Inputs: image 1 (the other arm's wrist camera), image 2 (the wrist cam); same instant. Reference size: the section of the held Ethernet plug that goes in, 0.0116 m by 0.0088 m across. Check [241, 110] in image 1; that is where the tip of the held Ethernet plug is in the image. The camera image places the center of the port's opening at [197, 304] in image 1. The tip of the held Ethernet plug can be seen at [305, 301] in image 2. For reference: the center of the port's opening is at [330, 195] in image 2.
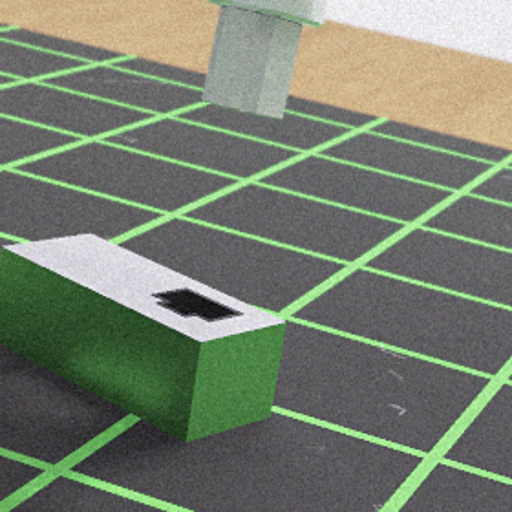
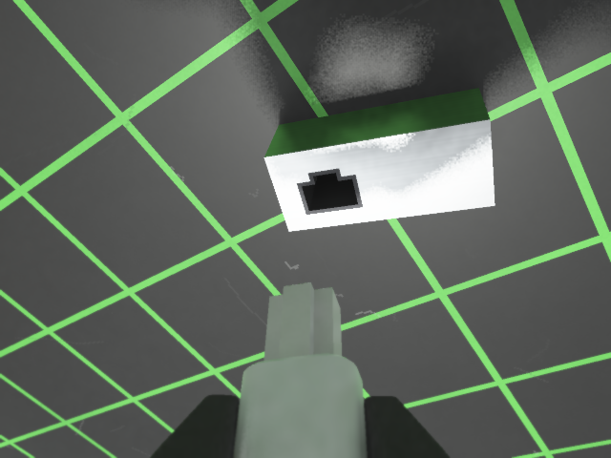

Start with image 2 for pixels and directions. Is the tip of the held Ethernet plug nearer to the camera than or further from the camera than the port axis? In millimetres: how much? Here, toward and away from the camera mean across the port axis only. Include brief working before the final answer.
Image 2: leading end at [305, 301], port at [330, 195]
Image 1: leading end at [241, 110], port at [197, 304]
Let g be the gap along the axis, d the offset away from image 2's camera, and s the offset to the right in image 2
s ≈ -0.6 mm
In image 2 it looks 19.9 mm out along the axis: 0.54 g + 0.84 d = 19.9
In image 1 it looks 31.2 mm out along the axis: 0.95 g + 0.14 d + 0.29 s = 31.2
Solving: g = 32.6 mm, d = 2.7 mm
Answer: Further, 2.7 mm
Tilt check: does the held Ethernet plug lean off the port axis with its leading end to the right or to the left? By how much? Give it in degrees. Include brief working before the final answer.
Leading end at [305, 301]
20 mm back along its center line: [302, 407]
If it were straight, that would be at [285, 394]
The difference has a component of 18.9 px to the right
At about 6.55 px/mm, that's 18.9 / 6.55 = 2.9 mm
Its back end leans asin(2.9 / 20) = 8° that way, so its leading end points to the left
Answer: Left, 8°
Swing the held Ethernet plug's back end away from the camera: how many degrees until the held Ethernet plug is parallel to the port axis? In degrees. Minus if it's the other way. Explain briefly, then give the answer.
If it were straight, the held Ethernet plug would be seen about 45° from end-on
It's seen about 54° from end-on
Its back end leans 54 - 45 = 9° further from the camera, so its leading end points nearer to the camera
Answer: -9
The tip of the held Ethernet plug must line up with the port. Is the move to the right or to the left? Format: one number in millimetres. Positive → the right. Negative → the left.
0.6
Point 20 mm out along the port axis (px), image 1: [214, 188]
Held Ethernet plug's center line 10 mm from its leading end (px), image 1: [255, 46]
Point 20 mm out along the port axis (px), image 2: [319, 248]
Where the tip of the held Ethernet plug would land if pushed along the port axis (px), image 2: [325, 203]
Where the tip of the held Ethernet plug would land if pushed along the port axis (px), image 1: [211, 305]
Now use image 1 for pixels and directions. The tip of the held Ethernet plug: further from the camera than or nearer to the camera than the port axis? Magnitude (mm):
Further, 0.5 mm
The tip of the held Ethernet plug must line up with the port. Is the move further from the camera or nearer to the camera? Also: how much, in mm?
Nearer, 0.5 mm
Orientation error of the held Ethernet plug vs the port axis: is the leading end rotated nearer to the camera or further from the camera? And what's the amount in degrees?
Nearer, 11°
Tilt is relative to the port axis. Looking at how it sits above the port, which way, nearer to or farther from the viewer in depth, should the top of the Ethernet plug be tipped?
Toward the viewer
